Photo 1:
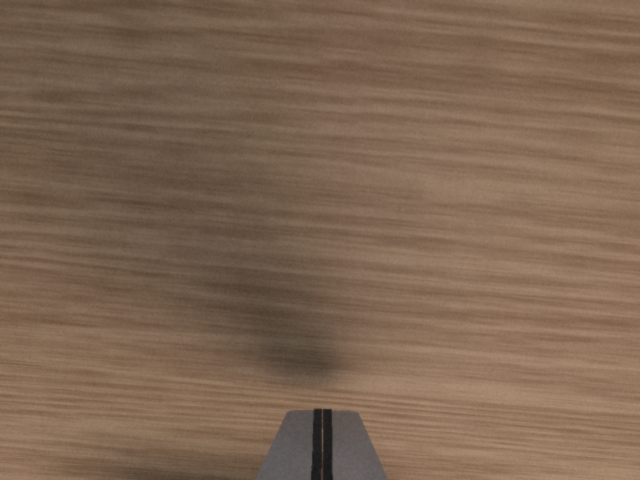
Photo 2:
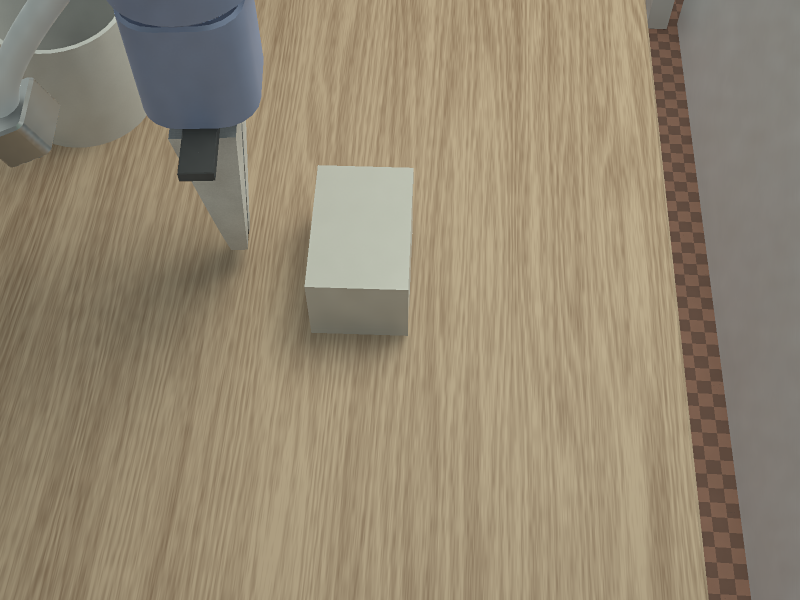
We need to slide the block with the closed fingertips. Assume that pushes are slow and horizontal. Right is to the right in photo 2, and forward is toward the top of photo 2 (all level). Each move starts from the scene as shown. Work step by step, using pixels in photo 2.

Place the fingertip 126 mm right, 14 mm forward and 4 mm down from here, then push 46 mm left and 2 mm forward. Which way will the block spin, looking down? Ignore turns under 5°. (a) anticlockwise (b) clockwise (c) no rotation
Center of mass: (362, 249)
Path: (452, 223) to (375, 221)
Looking along the push, its line passes 32 mm right of the center of mass.
Pushing on the right turns it counterclockwise.
Answer: a

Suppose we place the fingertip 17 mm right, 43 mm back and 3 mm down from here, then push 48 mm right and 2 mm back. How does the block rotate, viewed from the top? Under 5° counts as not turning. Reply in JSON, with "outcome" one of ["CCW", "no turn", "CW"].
Center of mass: (362, 249)
Path: (265, 304) to (348, 306)
Looking along the push, its line passes 30 mm right of the center of mass.
Pushing on the right turns it counterclockwise.
Answer: {"outcome": "CCW"}

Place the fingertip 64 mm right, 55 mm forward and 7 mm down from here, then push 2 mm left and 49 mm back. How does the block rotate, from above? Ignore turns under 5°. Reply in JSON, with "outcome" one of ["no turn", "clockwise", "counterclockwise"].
Center of mass: (362, 249)
Path: (352, 175) to (347, 238)
Looking along the push, its line passes 11 mm right of the center of mass.
Pushing on the right turns it counterclockwise.
Answer: {"outcome": "counterclockwise"}

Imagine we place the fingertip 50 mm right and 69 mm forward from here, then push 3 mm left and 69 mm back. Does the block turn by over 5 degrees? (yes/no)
Center of mass: (362, 249)
Path: (330, 151) to (321, 240)
Looking along the push, its line passes 26 mm right of the center of mass.
Pushing on the right turns it counterclockwise.
Answer: yes

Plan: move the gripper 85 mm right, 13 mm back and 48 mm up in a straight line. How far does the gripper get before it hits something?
Path of the gripper's tip: (240, 239) to (383, 205)
Height above the table: 13 mm to 60 mm
After 46 mm, a finger hits the block at (312, 227).
Answer: About 46 mm
